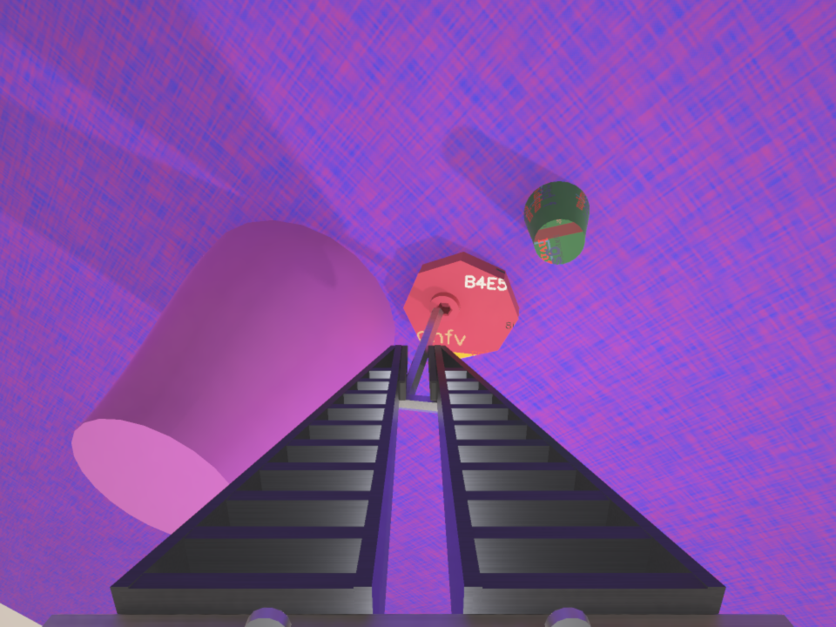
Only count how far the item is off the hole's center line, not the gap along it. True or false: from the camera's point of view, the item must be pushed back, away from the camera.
False

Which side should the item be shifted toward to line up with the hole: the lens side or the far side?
the lens side

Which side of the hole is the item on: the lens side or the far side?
the far side

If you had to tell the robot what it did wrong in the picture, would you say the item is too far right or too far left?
I'd say it's too far left.

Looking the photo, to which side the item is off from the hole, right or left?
Left

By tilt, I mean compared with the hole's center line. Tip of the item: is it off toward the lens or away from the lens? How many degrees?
Toward the lens, 2°

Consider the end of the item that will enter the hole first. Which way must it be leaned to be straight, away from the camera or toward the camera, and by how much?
Away from the camera, 2°

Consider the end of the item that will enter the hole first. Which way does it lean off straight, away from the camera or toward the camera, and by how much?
Toward the camera, 2°
